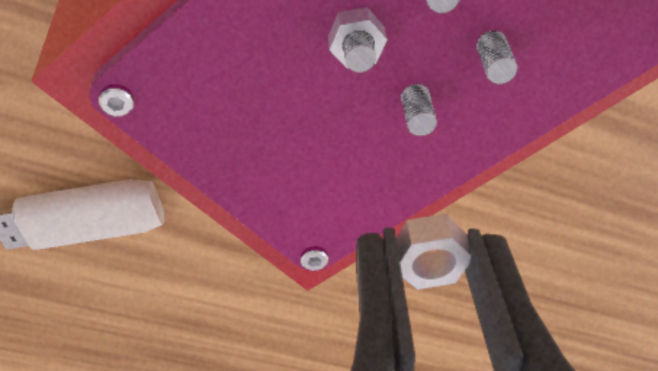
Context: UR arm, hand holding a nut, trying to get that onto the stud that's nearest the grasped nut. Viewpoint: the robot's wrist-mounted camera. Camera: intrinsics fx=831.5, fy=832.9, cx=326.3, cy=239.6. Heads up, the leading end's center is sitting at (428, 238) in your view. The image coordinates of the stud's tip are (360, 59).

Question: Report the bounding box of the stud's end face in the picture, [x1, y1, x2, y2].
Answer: [345, 45, 376, 72]

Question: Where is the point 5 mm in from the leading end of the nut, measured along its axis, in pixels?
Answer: (434, 263)

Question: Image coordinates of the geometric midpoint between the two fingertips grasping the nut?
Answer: (429, 247)

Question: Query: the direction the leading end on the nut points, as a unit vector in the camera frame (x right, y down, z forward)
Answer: [-0.08, -0.72, 0.69]

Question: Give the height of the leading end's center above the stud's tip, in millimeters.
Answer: 48.1

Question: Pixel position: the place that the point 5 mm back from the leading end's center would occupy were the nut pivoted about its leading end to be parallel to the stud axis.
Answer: (433, 263)

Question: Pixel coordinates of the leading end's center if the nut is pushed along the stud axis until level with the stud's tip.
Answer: (390, 58)

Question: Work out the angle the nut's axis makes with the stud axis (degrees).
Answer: 2
